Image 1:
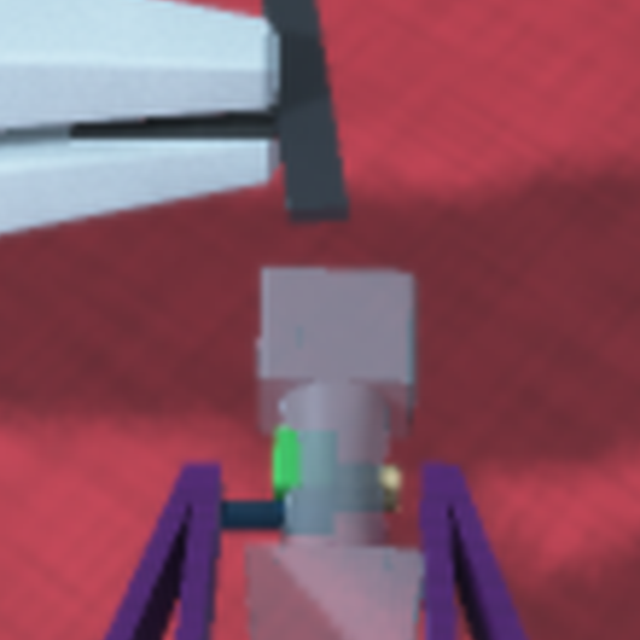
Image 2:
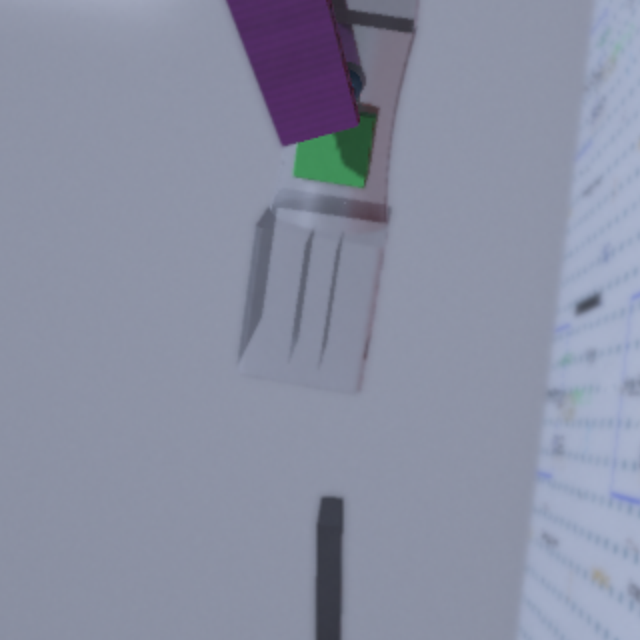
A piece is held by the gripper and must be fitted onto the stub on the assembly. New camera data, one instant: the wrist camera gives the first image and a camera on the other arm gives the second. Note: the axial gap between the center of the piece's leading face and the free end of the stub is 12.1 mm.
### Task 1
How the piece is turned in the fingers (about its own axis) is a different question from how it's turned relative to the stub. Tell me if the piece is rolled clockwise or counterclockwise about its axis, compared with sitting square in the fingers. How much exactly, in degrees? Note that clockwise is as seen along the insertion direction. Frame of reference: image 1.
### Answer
3° clockwise

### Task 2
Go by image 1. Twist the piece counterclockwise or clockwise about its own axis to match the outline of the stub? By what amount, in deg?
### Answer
2° counterclockwise

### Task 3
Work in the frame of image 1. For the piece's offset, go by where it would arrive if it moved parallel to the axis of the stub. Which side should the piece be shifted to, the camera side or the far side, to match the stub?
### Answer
The far side, 2 mm.

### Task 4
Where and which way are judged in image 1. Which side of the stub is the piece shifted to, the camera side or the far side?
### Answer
The camera side, 2 mm.

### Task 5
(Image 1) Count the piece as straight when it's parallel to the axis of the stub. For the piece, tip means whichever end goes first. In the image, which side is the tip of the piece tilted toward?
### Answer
Right

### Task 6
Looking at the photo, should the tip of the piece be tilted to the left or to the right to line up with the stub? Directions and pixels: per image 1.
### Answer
To the left.

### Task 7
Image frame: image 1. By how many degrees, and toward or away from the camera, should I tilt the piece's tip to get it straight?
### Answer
7 degrees, away from the camera.

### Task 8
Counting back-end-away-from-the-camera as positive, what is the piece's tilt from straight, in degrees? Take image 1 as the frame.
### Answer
7 degrees
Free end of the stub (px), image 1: (318, 215)
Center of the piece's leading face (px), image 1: (337, 298)
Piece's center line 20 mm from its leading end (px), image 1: (334, 504)
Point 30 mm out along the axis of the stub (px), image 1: (353, 478)
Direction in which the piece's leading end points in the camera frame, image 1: [0.02, -0.90, 0.43]
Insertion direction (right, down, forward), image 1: [-0.08, -0.83, 0.55]
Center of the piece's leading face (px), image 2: (307, 354)
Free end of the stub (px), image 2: (330, 510)
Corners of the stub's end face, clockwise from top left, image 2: (320, 496), (343, 496), (340, 525), (316, 525)
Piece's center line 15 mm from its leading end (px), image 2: (335, 165)
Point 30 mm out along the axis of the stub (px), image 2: (334, 121)
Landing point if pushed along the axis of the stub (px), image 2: (306, 507)
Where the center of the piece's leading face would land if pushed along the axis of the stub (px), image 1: (323, 200)

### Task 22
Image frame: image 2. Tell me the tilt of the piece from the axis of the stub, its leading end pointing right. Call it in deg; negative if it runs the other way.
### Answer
-8

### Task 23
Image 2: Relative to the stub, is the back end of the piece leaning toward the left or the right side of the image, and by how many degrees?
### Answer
Toward the right side, 8 degrees
